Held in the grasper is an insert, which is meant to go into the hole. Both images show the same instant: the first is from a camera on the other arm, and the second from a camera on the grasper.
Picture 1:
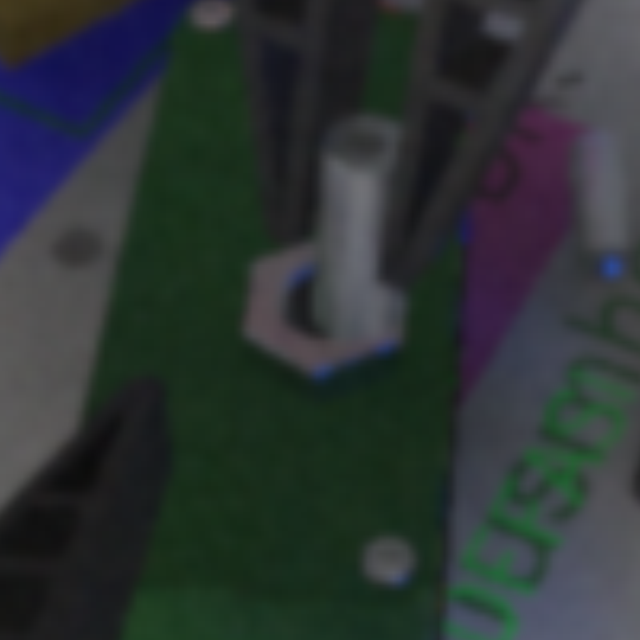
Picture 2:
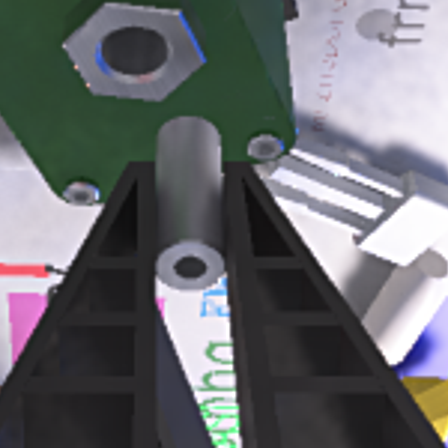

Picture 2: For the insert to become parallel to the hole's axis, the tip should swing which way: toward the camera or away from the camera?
Toward
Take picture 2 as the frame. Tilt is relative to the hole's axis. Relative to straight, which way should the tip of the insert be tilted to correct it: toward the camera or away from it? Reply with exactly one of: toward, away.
toward
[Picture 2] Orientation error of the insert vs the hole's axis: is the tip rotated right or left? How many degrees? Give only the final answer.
0.0 degrees
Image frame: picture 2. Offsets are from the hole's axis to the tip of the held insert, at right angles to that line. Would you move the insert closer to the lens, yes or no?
Yes
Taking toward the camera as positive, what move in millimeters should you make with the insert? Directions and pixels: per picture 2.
7 mm
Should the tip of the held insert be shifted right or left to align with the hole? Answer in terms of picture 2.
Left
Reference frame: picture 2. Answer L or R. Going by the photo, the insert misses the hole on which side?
R
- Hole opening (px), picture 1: (324, 300)
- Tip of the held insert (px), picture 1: (355, 313)
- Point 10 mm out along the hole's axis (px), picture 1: (322, 247)
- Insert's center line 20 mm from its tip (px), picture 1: (364, 179)
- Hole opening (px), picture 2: (134, 55)
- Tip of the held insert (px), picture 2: (188, 141)
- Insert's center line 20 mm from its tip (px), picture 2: (189, 239)
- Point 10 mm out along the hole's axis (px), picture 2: (132, 104)
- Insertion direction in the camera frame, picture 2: [0.01, -0.64, 0.77]
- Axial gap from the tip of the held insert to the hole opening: 10 mm
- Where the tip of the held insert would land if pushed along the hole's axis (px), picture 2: (187, 89)
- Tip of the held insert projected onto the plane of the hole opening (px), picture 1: (357, 367)
